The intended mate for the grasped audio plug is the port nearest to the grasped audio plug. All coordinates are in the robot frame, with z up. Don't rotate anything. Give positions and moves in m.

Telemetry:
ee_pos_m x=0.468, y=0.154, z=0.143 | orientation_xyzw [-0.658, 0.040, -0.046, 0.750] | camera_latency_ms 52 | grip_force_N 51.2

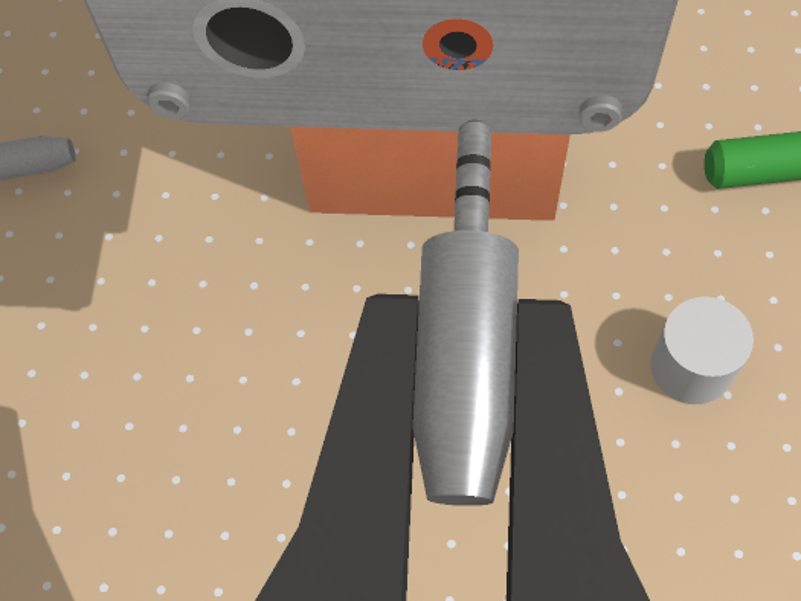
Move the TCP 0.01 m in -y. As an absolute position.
x=0.468, y=0.144, z=0.143

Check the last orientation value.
[-0.658, 0.040, -0.046, 0.750]
